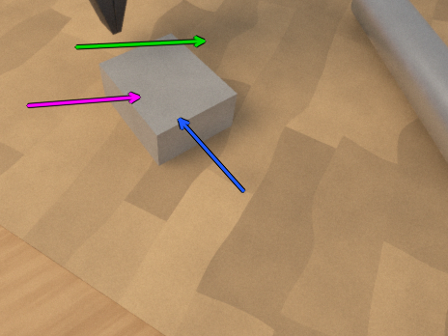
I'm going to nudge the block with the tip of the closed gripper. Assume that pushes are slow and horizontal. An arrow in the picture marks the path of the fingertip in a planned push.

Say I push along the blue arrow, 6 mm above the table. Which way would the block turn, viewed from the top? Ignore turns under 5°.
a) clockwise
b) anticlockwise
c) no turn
c
